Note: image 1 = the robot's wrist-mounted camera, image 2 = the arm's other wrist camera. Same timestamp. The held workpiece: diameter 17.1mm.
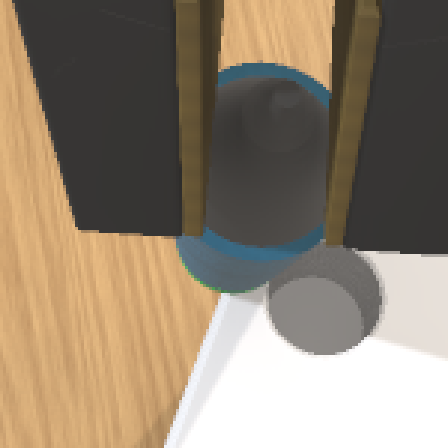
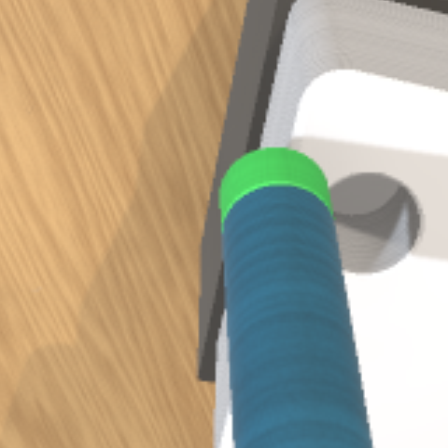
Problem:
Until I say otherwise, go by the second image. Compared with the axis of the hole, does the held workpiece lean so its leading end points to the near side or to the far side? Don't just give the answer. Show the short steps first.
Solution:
If it were straight, the held workpiece would be seen about 23° from end-on
It's seen about 33° from end-on
Its rear end leans 33 - 23 = 10° to the far side, so its leading end points to the near side
So: near side

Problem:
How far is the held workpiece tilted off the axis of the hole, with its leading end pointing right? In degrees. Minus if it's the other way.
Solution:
-1

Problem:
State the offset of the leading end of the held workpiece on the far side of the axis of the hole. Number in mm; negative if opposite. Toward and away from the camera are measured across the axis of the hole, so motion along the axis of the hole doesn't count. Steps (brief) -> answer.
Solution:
The second image: leading end at (274, 192), hole at (366, 227)
The first image: leading end at (232, 237), hole at (324, 297)
Let g be the gap along the axis, d the offset away from the second image's camera, and s the offset to the right in the second image
s ≈ -13.9 mm
In the second image it looks -8.3 mm out along the axis: 0.42 g + 0.9 d + 0.07 s = -8.3
In the first image it looks 3.0 mm out along the axis: 0.22 g - 0.89 d + 0.4 s = 3.0
Solving: g = 2.1 mm, d = -9.1 mm
So: -9.1
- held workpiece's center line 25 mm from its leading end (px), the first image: (238, 222)
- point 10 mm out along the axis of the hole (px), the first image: (330, 284)
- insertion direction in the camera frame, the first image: [-0.07, 0.16, 0.98]
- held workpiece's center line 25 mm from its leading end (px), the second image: (285, 287)
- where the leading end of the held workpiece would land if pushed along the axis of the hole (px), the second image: (273, 186)
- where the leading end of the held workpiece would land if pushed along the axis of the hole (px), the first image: (232, 240)
